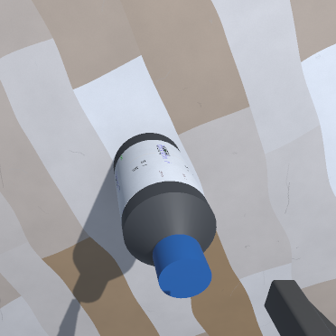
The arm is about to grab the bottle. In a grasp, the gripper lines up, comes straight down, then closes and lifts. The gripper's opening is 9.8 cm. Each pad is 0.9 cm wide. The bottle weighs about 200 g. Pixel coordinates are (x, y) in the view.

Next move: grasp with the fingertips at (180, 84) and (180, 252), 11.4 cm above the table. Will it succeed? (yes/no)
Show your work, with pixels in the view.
Way in: a finger hits the bottle at (198, 286).
Answer: no
